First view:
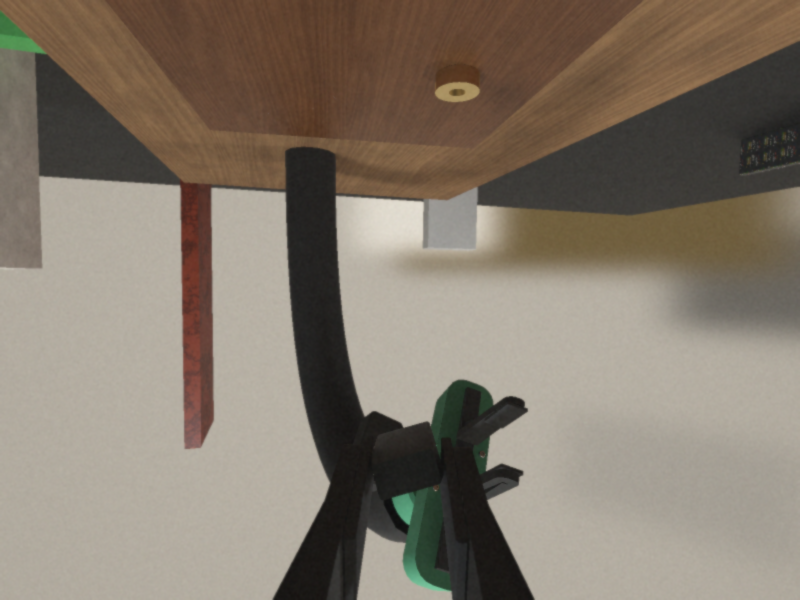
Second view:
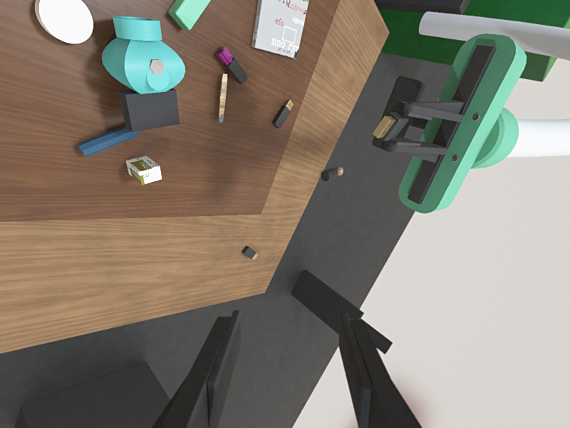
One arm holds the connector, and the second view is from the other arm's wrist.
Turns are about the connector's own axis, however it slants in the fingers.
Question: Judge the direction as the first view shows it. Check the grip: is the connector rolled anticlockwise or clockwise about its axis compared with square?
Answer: Anticlockwise
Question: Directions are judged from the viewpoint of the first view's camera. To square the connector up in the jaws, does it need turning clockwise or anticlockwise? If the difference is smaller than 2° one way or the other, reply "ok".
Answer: Clockwise
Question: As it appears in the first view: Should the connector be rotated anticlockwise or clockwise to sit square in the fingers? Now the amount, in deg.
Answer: 17° clockwise
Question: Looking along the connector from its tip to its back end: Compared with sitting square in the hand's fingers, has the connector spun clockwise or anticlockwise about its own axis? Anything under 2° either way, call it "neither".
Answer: Clockwise
